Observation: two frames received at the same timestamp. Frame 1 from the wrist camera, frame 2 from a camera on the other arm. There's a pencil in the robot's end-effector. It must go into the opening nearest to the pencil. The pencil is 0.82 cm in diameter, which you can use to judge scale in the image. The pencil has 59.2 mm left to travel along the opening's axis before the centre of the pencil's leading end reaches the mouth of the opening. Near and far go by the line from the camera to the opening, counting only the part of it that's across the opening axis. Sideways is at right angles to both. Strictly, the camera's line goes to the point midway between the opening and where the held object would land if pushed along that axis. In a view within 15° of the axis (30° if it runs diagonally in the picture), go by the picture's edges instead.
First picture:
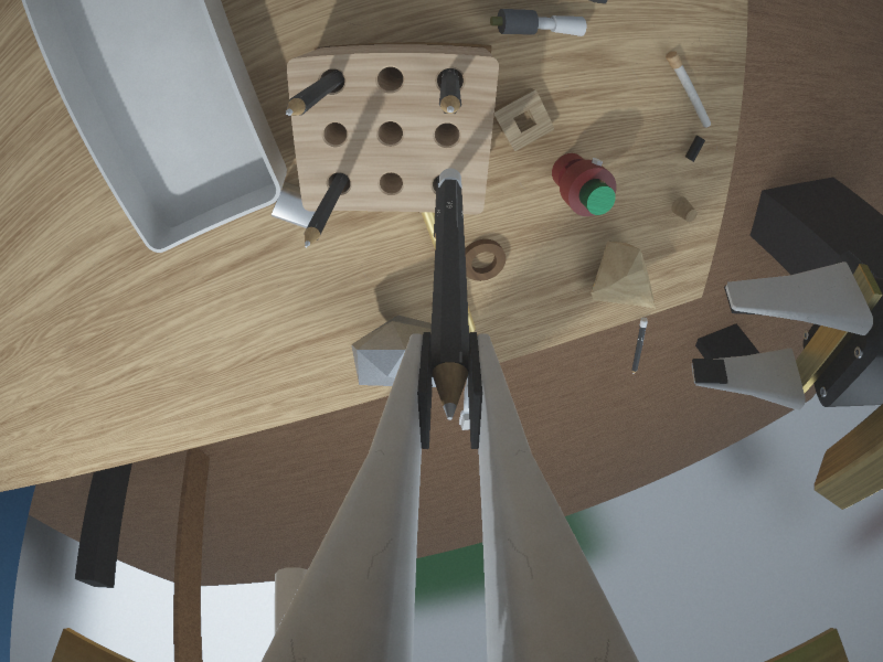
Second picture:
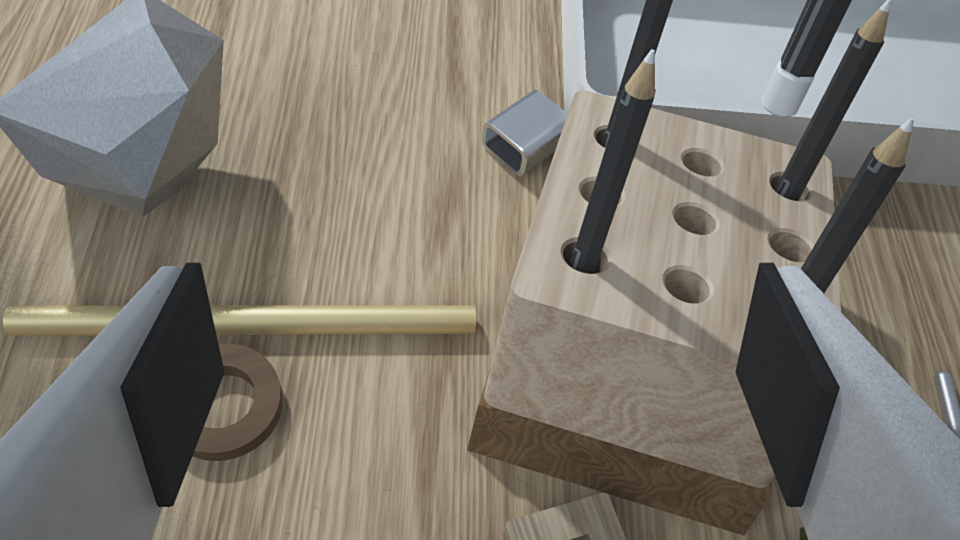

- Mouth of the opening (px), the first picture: (447, 135)
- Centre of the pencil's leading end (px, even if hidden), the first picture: (450, 177)
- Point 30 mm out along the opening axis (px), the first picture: (446, 154)
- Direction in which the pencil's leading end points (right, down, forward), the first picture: [0.00, -0.70, 0.71]
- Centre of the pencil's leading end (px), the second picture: (777, 108)
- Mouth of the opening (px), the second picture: (688, 284)
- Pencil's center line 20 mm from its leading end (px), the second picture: (816, 27)
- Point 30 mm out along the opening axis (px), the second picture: (726, 201)
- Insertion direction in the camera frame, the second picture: [-0.14, 0.69, 0.71]
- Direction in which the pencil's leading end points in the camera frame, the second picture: [-0.14, 0.69, 0.71]
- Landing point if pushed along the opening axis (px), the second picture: (692, 289)
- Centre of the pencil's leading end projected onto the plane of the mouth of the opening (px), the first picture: (450, 132)

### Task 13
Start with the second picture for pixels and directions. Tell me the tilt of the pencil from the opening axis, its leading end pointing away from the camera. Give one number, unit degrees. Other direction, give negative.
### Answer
0

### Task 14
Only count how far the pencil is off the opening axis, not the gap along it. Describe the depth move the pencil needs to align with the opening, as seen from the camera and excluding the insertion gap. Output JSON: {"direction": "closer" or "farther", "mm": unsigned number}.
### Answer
{"direction": "farther", "mm": 1.2}
